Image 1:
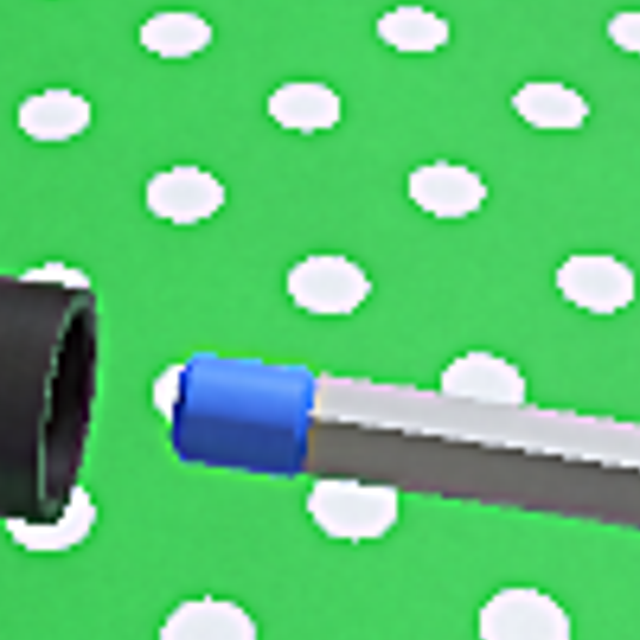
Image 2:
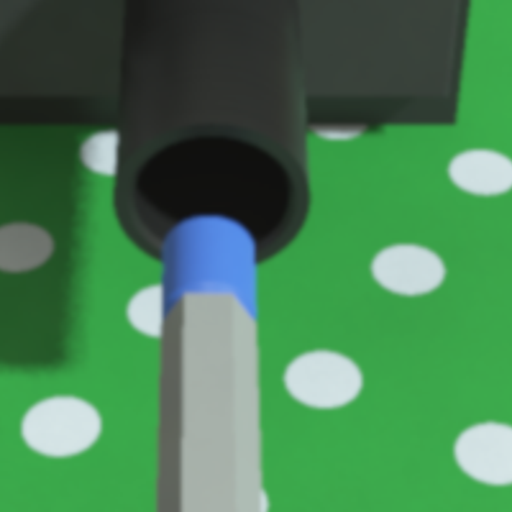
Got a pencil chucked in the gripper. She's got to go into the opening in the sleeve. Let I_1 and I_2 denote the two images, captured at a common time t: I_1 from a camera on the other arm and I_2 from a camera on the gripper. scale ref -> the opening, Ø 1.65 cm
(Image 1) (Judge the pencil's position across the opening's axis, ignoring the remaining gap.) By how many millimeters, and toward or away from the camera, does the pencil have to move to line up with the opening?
2.2 mm away from the camera.

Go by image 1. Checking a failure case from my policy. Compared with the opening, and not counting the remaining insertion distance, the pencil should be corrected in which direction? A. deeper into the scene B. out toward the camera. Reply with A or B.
A
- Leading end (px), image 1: (179, 406)
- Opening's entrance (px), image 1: (70, 406)
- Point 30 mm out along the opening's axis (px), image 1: (420, 460)
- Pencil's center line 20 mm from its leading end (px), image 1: (418, 442)
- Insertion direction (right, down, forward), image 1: [-0.98, -0.17, 0.14]
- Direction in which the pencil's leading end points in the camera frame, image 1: [-0.98, -0.16, 0.15]
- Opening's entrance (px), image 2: (211, 201)
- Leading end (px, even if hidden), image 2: (208, 245)
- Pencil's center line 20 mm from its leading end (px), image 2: (208, 389)
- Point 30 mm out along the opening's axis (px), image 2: (211, 413)
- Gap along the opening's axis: 9.6 mm
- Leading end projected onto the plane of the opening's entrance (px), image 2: (208, 182)
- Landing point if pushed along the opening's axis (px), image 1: (67, 390)

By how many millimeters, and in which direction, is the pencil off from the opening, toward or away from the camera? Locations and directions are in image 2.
2.6 mm toward the camera

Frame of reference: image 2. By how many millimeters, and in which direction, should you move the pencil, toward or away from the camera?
2.6 mm away from the camera
